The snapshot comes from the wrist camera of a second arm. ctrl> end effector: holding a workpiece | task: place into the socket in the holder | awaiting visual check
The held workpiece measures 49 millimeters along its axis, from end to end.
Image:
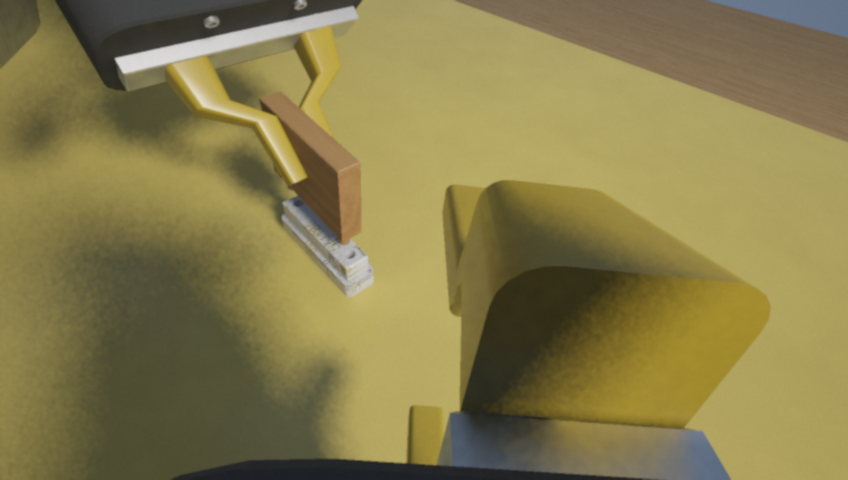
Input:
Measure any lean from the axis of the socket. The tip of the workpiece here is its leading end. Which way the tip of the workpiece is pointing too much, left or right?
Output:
It points too much to the left.
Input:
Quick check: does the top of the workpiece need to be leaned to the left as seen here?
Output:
Yes.
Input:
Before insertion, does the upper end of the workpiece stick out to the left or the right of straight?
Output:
right
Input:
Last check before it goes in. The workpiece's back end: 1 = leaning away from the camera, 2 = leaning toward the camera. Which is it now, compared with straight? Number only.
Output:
2
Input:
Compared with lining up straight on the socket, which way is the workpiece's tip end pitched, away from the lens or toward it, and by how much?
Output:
Away from the lens, 4°
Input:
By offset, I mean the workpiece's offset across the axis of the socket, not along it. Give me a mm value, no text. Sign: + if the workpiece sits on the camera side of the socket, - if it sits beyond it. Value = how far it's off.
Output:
-7
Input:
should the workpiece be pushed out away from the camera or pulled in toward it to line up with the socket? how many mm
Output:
pulled in toward the camera, 7 mm
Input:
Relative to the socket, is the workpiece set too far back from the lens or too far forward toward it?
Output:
Too far back from the lens, 7 mm.
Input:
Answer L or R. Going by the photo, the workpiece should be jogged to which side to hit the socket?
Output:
R
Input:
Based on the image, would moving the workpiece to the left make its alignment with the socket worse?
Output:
Yes
